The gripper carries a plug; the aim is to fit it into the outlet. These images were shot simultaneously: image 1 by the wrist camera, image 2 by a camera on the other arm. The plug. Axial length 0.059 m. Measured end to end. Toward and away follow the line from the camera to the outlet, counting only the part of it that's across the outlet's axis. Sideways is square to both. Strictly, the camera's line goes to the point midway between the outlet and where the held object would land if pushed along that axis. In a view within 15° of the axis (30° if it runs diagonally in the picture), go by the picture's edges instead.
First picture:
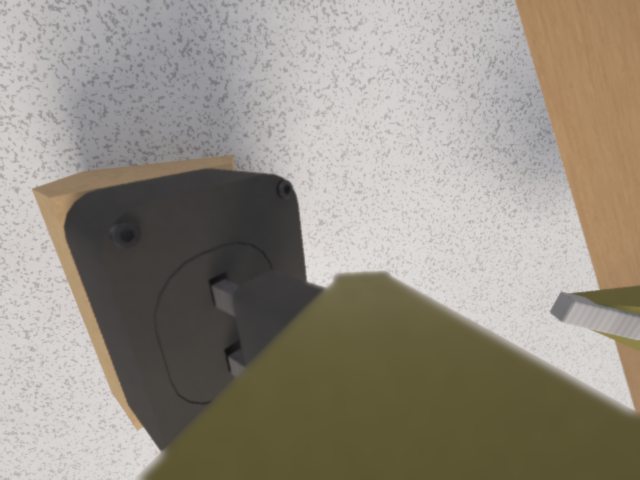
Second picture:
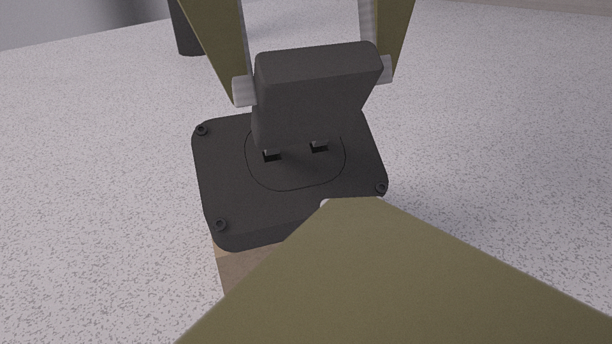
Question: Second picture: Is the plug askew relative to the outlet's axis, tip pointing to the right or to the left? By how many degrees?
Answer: 2° left
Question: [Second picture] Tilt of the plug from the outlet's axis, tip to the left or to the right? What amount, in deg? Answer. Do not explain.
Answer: 2° left
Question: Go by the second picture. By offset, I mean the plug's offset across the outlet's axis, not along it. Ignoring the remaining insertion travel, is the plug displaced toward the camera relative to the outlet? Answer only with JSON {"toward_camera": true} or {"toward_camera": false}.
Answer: {"toward_camera": false}
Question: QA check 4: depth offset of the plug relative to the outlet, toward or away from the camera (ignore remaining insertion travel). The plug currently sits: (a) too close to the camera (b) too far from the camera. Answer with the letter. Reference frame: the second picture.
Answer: b
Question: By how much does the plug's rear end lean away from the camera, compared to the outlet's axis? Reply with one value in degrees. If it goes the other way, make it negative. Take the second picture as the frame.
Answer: -1
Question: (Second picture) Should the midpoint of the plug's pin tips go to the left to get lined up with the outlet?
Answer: no
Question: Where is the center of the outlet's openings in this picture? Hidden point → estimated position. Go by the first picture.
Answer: [228, 323]
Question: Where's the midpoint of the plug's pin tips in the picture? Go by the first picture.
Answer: [227, 328]
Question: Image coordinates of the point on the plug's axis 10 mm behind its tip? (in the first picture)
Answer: [250, 341]
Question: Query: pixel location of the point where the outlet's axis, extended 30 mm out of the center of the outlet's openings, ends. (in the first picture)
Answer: [302, 370]
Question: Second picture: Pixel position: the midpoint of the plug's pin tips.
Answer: [295, 146]
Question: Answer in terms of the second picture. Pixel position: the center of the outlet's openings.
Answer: [295, 150]
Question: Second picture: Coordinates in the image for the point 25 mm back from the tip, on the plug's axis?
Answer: [304, 118]
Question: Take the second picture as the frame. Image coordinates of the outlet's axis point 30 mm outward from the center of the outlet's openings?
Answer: [304, 115]
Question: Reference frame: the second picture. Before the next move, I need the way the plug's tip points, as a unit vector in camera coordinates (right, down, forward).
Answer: [-0.16, 0.39, 0.91]
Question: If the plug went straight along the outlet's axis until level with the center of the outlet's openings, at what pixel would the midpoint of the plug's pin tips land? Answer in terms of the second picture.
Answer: [294, 148]
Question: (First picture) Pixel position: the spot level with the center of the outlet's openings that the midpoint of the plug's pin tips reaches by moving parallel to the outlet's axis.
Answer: [224, 326]
